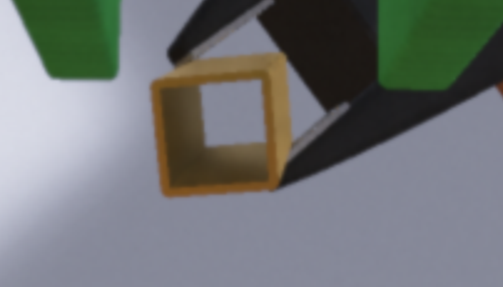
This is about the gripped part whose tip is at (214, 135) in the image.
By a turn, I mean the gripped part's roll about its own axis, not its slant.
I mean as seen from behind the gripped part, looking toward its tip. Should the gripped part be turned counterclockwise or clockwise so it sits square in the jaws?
Clockwise
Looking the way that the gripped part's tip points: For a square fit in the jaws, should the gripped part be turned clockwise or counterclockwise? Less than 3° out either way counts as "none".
Clockwise
